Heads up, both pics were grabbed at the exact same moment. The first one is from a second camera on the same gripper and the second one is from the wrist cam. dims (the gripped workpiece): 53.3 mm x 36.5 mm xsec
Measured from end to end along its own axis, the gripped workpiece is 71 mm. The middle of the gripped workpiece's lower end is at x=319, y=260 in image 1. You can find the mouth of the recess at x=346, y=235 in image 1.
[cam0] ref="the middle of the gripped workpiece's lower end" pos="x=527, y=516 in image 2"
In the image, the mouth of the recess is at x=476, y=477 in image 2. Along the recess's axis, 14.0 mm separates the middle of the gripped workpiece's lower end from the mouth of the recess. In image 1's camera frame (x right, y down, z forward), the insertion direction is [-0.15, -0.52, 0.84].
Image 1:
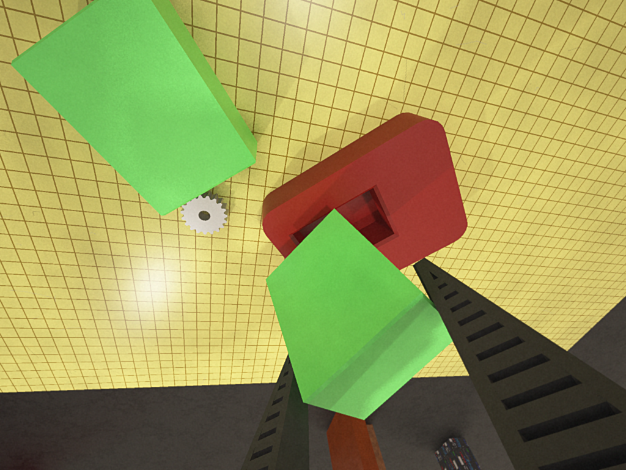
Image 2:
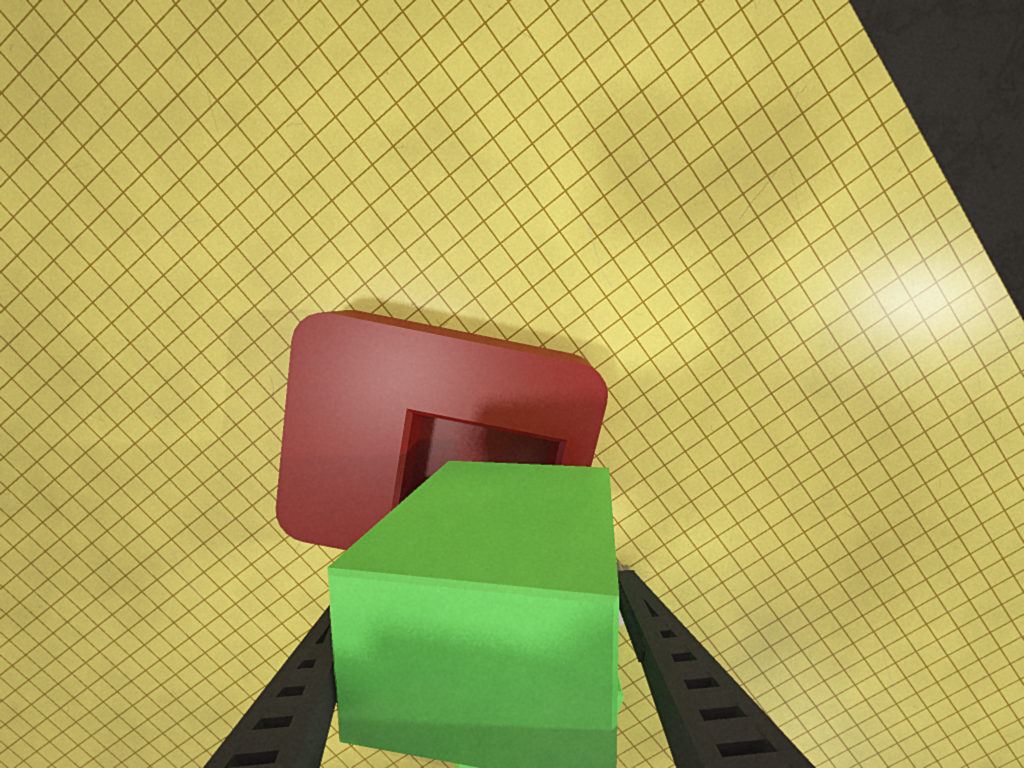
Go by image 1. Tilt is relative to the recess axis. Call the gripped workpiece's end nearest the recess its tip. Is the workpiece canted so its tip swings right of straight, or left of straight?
Left
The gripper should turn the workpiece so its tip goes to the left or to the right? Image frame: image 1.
So the tip goes to the right.
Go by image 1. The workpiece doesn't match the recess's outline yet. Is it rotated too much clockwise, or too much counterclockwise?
It's rotated too much counterclockwise.
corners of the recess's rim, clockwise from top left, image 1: x=292, y=235, x=374, y=189, x=395, y=235, x=322, y=274
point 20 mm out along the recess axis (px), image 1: x=355, y=254
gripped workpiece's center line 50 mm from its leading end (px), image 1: x=361, y=324
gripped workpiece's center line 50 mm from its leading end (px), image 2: x=492, y=608
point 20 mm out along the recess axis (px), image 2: x=470, y=503
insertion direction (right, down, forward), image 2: [0.02, -0.20, 0.98]
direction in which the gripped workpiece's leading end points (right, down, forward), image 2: [0.19, -0.12, 0.97]
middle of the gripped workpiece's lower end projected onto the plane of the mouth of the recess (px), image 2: x=526, y=497
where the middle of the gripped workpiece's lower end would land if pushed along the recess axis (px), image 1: x=315, y=246
